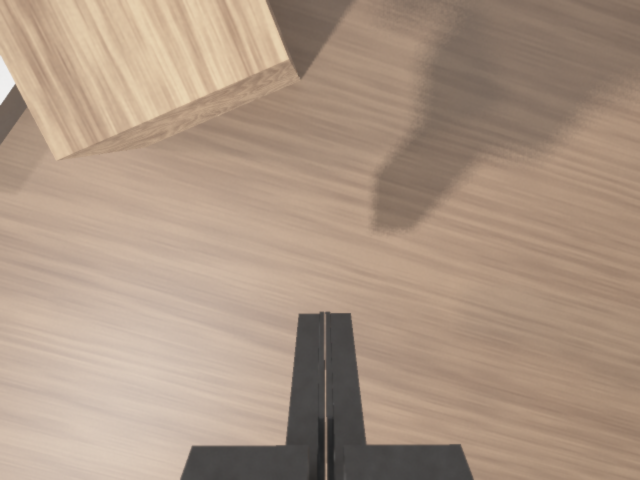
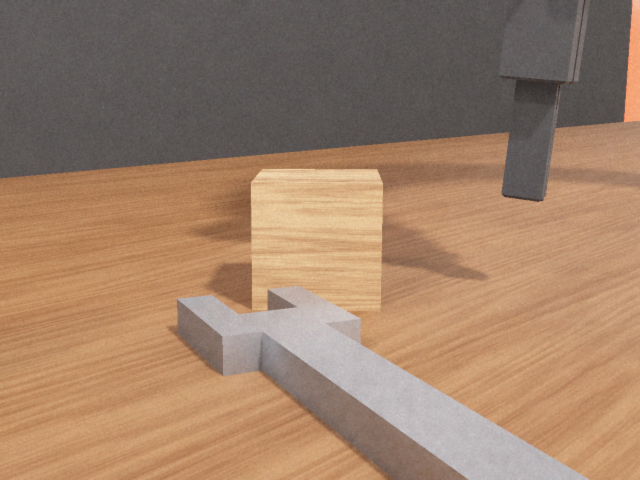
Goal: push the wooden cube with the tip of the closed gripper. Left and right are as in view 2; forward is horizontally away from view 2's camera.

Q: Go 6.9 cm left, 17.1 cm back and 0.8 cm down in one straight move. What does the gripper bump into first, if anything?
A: Nothing
